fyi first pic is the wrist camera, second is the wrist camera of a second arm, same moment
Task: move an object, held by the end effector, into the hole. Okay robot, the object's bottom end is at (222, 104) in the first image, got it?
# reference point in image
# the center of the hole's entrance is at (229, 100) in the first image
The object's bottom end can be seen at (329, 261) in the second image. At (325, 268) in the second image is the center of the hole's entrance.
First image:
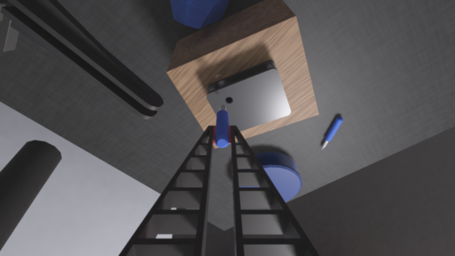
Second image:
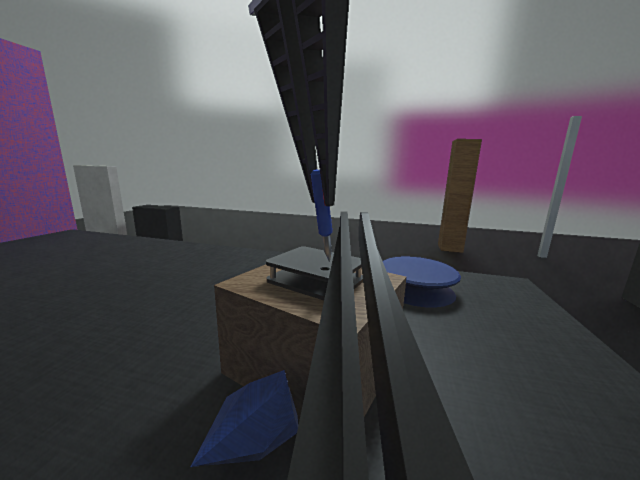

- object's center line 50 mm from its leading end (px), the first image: (222, 129)
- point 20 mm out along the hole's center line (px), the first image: (229, 112)
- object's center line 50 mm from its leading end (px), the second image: (321, 197)
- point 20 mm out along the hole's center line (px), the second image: (325, 244)
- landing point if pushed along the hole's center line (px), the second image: (329, 271)
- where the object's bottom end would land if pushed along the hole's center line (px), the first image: (222, 99)

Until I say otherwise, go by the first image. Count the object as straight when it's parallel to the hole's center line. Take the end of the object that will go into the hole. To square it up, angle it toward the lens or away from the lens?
Toward the lens

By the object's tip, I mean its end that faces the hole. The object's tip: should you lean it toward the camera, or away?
toward

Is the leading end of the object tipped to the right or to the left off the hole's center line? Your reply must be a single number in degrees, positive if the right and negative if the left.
1

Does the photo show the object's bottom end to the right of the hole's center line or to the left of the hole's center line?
left

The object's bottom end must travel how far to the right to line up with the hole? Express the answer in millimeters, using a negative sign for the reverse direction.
6.1

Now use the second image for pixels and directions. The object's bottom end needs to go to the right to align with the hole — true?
no

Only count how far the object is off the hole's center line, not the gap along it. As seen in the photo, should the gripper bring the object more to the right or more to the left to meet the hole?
It should bring it more to the left.
